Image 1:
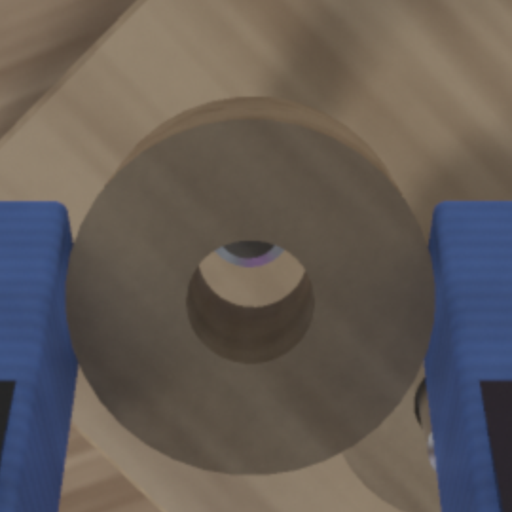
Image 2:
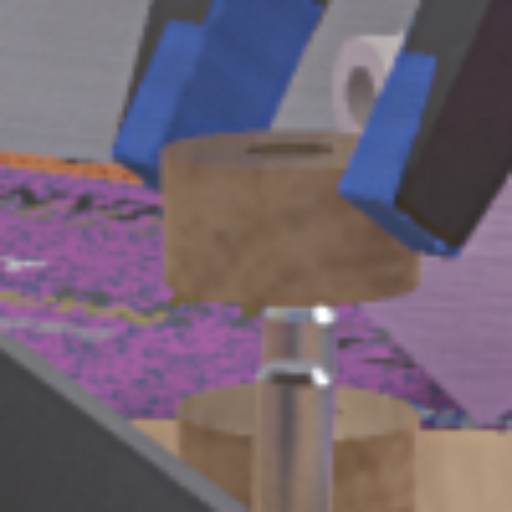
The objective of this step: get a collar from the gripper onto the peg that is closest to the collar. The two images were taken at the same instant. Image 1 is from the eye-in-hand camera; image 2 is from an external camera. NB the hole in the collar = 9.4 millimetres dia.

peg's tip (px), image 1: (247, 226)
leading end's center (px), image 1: (252, 253)
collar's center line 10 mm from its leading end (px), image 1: (251, 286)
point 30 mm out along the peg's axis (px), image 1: (217, 327)
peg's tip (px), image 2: (295, 366)
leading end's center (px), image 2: (293, 284)
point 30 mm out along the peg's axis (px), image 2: (301, 84)
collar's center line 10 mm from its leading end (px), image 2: (292, 190)
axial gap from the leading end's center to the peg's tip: 8.6 mm
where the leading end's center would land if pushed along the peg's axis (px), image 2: (291, 364)
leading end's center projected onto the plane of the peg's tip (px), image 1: (258, 230)
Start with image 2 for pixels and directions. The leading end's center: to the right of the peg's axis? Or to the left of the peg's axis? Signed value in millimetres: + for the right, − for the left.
-0.4
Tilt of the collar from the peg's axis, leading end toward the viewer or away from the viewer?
toward
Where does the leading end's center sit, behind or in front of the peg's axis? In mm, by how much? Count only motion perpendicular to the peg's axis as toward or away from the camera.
1.0 mm behind
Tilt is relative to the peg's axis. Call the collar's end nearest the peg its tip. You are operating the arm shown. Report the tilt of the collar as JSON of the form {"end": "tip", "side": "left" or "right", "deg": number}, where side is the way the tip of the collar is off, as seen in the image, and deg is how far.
{"end": "tip", "side": "right", "deg": 2}
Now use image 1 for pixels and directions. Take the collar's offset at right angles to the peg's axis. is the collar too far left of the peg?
no
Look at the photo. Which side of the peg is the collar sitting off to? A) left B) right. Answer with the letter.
B
